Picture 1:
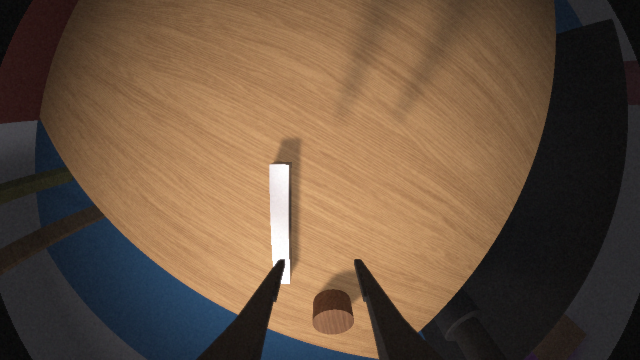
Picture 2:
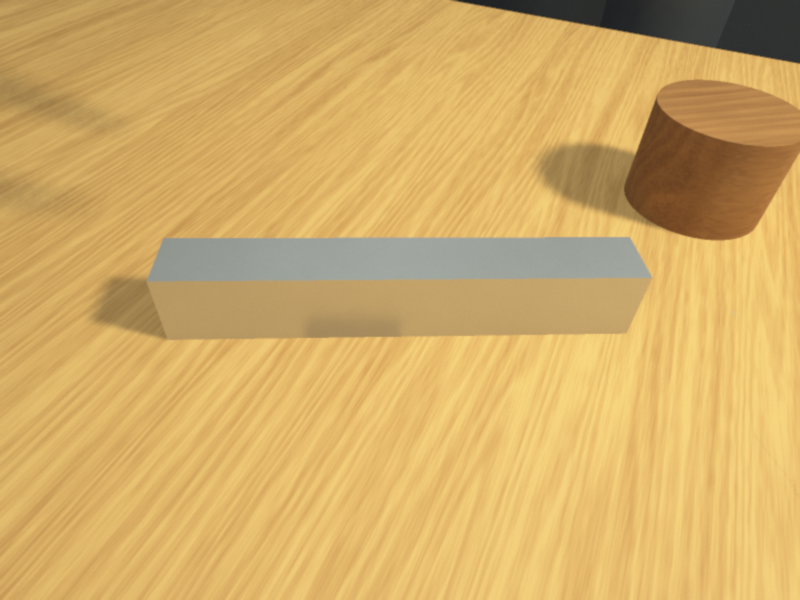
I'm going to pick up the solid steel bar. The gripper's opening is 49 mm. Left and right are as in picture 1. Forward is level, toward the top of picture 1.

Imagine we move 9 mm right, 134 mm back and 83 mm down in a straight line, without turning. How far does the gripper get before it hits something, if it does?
About 136 mm
